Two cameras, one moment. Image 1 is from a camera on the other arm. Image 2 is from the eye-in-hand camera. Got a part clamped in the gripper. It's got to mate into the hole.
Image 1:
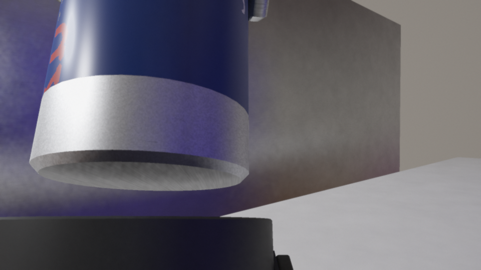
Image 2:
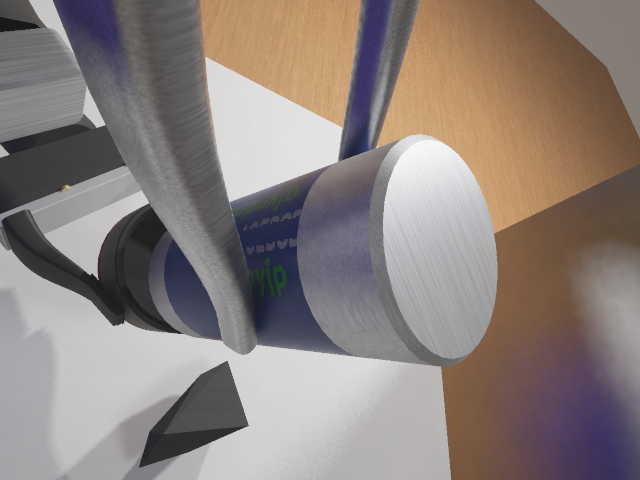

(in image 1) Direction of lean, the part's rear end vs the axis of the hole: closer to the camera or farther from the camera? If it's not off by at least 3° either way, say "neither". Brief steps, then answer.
Leading end at (148, 180)
50 mm back along its center line: (161, 27)
If it were straight, that would be at (160, 27)
The difference has a component of 0.1 px closer to the camera
At about 1.81 px/mm, that's 0.1 / 1.81 = 0.1 mm
Its rear end leans asin(0.1 / 50) = 0° that way
Answer: neither
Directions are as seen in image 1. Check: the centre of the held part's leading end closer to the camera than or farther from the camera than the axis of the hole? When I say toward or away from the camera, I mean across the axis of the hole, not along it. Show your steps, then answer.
Image 1: leading end at (148, 180), hole at (137, 220)
Image 2: leading end at (209, 275), hole at (189, 263)
Let g be the gap along the axis, d the offset away from image 1's camera, and s the offset to the right in image 1
s ≈ 1.8 mm
In image 1 it looks 10.8 mm out along the axis: 1.0 g - 0.02 d = 10.8
In image 2 it looks 7.4 mm across the axis (down is positive): 0.81 d + 0.59 s = 7.4
Solving: g = 11.0 mm, d = 7.8 mm
Answer: Farther
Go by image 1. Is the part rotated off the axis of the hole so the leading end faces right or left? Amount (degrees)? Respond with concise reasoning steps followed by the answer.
Leading end at (148, 180)
50 mm back along its center line: (161, 27)
If it were straight, that would be at (160, 27)
The difference has a component of 1.1 px right
At about 3.2 px/mm, that's 1.1 / 3.2 = 0.3 mm
Its rear end leans asin(0.3 / 50) = 0° that way
Answer: 0°
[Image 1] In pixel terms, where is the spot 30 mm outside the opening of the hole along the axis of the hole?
(147, 106)
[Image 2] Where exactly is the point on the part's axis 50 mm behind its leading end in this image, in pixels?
(274, 267)
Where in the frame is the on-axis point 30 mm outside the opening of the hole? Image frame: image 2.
(221, 257)
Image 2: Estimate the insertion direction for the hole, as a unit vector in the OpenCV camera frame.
[-0.69, 0.13, 0.72]
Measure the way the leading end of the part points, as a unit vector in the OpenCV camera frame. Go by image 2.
[-0.68, 0.12, 0.72]
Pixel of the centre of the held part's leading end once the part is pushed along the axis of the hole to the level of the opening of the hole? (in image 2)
(198, 276)
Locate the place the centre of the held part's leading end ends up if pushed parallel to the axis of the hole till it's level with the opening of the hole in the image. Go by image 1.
(145, 220)
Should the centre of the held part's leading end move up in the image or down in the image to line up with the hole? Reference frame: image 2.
Up
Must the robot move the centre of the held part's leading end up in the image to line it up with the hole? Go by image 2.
Yes
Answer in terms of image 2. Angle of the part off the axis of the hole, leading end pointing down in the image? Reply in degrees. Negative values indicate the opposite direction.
0
